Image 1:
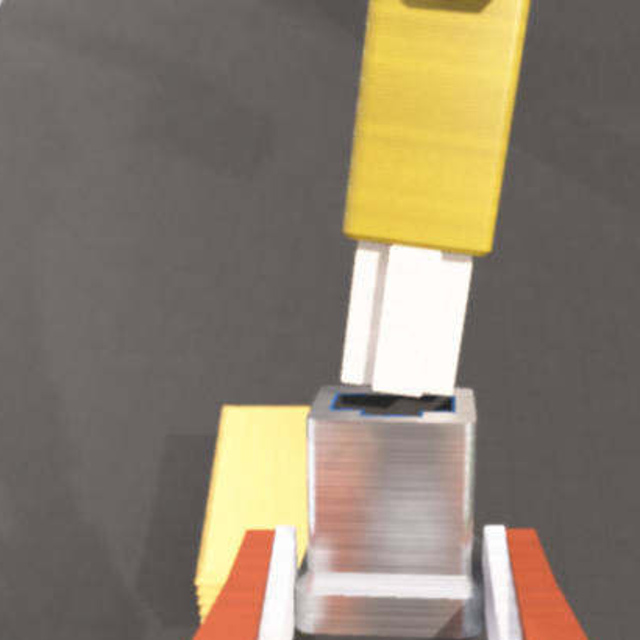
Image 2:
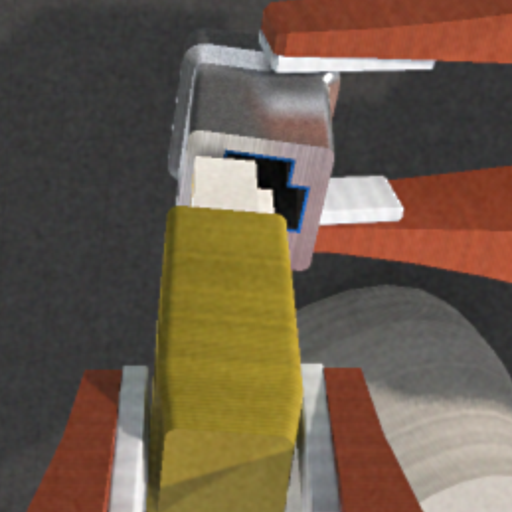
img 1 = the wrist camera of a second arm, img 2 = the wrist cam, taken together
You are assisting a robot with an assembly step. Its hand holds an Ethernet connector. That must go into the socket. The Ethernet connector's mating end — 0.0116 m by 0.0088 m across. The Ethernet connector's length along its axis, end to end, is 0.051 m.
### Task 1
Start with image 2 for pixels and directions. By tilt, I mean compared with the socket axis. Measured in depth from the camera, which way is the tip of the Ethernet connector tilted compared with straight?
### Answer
Away from the camera
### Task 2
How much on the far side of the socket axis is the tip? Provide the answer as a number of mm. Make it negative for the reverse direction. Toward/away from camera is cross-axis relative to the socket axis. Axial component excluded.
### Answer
-1
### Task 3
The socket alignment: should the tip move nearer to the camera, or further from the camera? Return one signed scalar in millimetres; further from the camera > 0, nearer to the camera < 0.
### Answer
+1
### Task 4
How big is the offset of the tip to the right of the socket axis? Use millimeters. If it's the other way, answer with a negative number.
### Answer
-3
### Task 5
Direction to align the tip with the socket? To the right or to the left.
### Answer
Right
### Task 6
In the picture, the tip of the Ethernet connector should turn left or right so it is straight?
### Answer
right
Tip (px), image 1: (396, 383)
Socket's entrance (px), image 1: (394, 402)
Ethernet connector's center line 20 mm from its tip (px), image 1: (421, 193)
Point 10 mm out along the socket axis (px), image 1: (395, 307)
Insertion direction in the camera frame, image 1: [-0.01, 0.96, 0.28]
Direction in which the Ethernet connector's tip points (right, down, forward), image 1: [-0.13, 0.95, 0.29]
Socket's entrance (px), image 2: (251, 202)
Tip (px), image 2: (220, 205)
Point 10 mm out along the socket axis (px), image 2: (250, 254)
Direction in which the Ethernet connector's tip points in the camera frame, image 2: [0.00, -0.48, 0.88]
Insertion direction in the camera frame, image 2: [0.03, -0.58, 0.81]
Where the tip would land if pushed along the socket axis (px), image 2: (220, 198)
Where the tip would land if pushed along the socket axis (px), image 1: (396, 395)
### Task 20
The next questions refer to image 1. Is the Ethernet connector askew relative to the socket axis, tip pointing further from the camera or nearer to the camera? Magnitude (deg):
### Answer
1° further
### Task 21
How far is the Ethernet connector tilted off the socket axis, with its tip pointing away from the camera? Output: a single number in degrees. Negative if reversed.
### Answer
+1
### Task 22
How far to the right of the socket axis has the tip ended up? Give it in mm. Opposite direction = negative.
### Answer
0
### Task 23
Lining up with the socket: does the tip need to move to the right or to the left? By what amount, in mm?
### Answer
0 mm
